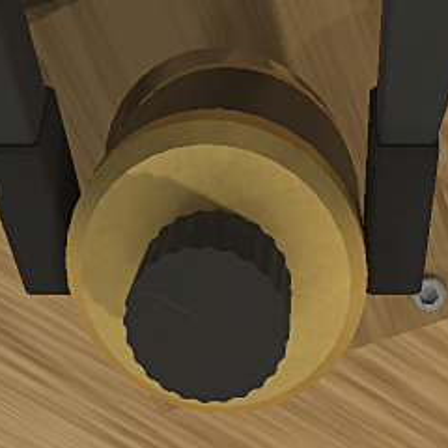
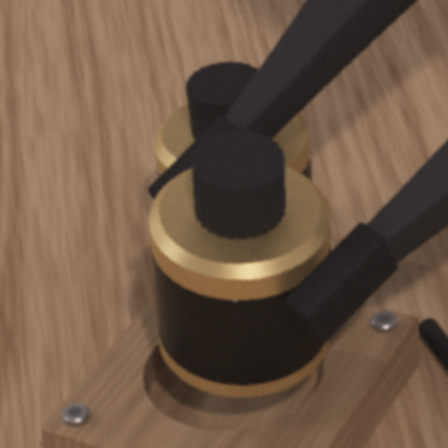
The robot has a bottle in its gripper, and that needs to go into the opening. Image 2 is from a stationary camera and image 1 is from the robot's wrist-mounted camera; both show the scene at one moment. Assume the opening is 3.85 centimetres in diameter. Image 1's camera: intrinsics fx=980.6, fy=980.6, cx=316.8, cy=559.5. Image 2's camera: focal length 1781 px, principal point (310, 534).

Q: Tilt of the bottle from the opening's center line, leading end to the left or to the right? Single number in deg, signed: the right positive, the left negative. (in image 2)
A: -3.6

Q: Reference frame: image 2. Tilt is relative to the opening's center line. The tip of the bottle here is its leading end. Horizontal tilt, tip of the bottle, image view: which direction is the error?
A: Left

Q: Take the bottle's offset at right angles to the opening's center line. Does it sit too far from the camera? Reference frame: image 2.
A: No.

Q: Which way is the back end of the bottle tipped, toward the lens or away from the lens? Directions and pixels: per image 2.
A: Toward the lens
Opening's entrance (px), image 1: (227, 187)
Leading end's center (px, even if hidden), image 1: (236, 193)
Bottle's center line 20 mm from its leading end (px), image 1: (226, 240)
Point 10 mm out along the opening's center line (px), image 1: (214, 207)
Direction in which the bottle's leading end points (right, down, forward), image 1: [0.00, -0.60, 0.80]
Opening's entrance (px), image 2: (233, 369)
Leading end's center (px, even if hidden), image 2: (244, 342)
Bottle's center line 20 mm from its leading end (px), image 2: (241, 270)
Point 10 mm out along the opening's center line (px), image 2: (228, 332)
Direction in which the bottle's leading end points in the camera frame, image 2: [-0.01, 0.63, 0.78]
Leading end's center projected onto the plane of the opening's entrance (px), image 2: (247, 372)
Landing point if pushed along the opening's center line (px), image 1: (246, 177)

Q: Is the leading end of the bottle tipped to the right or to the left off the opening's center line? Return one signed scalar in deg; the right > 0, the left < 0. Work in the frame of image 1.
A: -6.4

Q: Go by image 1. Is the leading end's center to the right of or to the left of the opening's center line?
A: Right

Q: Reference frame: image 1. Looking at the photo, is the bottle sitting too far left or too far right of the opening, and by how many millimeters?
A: Too far right, 2.9 mm
